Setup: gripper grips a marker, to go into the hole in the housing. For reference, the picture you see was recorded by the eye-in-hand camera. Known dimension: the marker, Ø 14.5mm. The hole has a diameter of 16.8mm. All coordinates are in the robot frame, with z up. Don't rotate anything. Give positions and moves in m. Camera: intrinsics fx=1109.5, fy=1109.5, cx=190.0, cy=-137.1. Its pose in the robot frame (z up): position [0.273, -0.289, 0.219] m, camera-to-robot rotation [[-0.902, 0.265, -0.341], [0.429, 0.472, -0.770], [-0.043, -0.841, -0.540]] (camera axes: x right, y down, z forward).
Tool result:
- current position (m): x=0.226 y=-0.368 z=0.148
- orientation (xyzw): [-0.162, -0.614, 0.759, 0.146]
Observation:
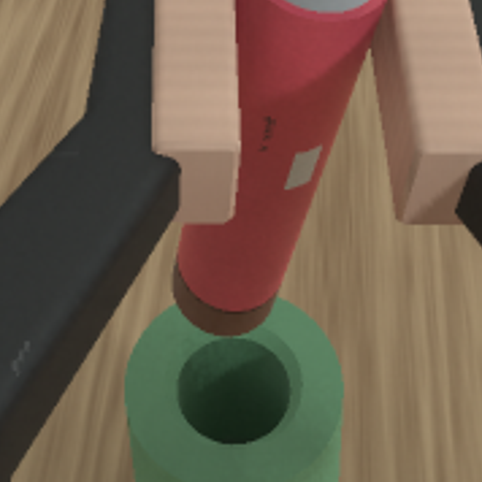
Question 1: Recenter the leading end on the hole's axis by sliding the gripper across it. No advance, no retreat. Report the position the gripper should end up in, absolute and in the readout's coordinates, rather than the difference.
x=0.226 y=-0.366 z=0.148
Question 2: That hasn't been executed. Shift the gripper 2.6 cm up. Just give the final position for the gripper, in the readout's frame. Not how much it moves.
x=0.226 y=-0.368 z=0.174
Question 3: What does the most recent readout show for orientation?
[-0.162, -0.614, 0.759, 0.146]
